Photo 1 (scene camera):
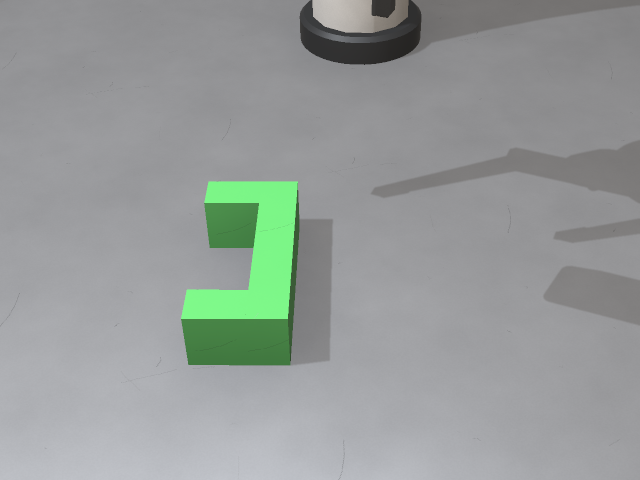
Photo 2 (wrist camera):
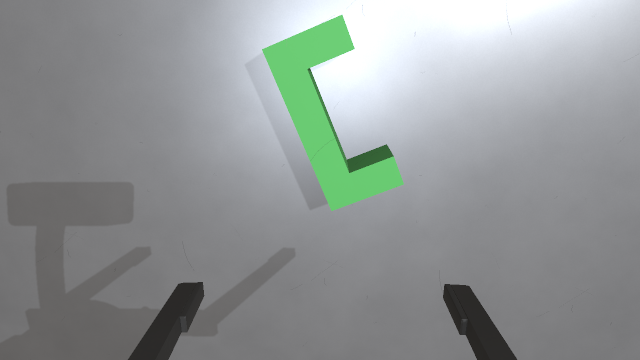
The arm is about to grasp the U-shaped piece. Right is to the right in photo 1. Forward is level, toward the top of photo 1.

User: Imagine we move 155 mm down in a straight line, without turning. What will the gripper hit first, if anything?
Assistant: The U-shaped piece
